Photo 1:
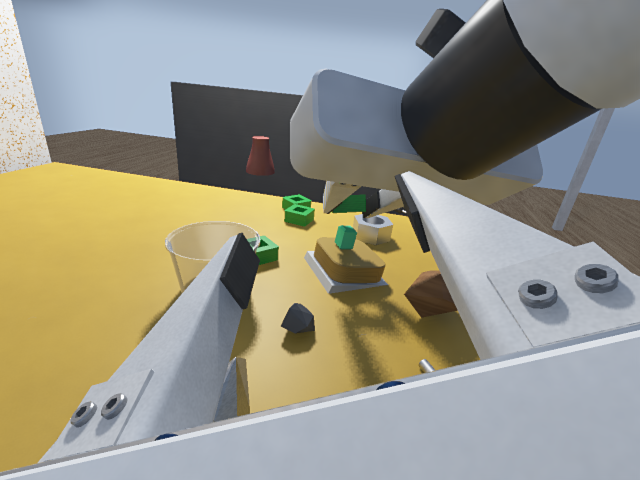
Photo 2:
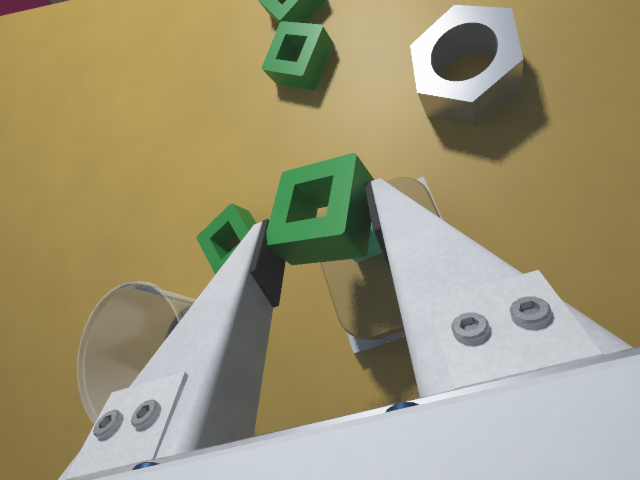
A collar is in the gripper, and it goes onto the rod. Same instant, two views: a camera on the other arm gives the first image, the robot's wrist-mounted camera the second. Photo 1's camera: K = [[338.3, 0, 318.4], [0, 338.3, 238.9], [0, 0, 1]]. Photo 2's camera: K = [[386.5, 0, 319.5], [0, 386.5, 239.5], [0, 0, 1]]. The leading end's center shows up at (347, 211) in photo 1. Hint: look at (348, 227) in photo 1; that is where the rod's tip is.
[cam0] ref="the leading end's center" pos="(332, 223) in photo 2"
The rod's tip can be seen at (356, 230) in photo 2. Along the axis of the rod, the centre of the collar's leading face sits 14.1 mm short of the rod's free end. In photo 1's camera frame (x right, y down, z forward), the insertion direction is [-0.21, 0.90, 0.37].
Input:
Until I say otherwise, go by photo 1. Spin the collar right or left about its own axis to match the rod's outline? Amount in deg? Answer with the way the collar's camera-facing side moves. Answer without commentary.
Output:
right, 21°
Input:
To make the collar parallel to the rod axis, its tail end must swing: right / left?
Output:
right
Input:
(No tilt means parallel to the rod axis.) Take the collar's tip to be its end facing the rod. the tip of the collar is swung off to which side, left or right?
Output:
right
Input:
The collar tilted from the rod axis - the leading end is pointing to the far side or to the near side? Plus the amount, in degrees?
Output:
near side, 14°
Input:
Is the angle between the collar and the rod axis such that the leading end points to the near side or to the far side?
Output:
near side
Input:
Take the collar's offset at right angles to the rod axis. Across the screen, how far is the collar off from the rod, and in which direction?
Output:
4.0 mm to the left
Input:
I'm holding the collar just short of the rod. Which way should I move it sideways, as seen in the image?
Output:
Right.
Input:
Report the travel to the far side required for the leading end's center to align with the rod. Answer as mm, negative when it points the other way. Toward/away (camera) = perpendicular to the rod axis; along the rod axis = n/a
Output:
2.0
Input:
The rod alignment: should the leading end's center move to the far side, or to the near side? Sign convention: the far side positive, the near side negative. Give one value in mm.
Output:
2.0
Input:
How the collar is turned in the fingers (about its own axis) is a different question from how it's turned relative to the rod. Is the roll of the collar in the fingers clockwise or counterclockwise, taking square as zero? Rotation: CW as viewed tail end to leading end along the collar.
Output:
clockwise
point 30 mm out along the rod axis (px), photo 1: (356, 194)
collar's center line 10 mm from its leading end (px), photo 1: (347, 200)
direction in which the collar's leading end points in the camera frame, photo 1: [0.05, 0.99, 0.12]
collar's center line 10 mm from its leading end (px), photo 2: (316, 206)
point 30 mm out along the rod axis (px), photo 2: (331, 202)
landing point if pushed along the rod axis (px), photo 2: (344, 234)
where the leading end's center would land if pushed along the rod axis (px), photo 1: (343, 227)
